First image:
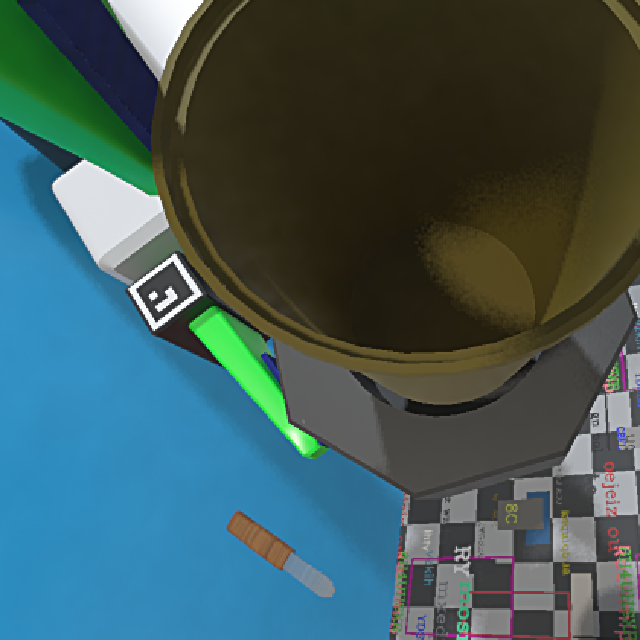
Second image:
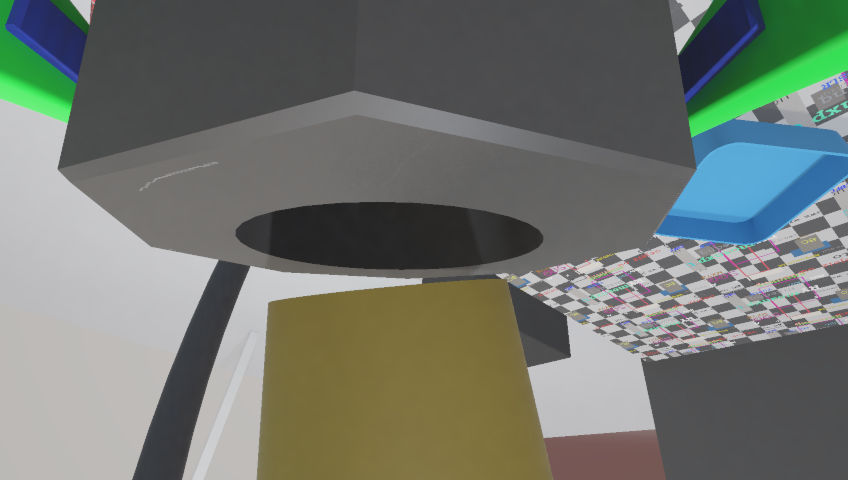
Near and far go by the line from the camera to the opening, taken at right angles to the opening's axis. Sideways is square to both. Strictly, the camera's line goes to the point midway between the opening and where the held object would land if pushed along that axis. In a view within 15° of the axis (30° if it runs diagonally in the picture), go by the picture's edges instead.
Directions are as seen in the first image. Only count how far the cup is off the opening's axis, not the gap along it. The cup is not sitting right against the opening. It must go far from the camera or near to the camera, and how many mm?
Far from the camera, by 3.7 mm.
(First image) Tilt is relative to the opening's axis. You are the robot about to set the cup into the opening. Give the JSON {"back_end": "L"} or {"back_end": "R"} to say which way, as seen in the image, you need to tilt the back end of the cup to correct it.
{"back_end": "L"}
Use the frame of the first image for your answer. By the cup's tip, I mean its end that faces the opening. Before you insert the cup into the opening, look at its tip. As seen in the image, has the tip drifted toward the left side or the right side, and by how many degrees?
The left side, 6 degrees
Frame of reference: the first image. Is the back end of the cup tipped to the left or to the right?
right
